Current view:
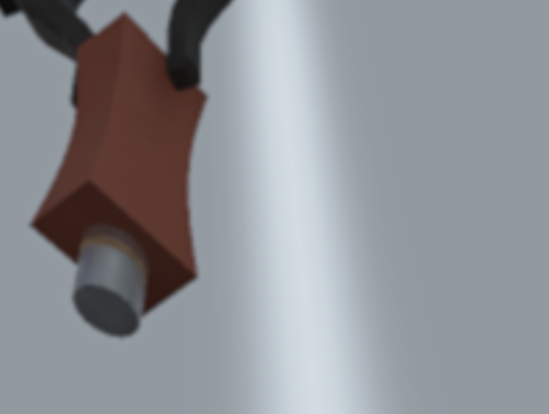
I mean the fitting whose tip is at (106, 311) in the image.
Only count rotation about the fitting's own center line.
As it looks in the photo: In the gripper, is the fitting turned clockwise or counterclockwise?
Counterclockwise
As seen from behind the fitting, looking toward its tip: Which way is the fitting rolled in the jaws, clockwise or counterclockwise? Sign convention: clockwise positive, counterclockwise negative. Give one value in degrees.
18
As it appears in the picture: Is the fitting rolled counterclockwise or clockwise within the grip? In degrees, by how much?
Counterclockwise, 18°
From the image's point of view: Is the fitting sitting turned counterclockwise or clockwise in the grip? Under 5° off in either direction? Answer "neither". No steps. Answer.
Counterclockwise
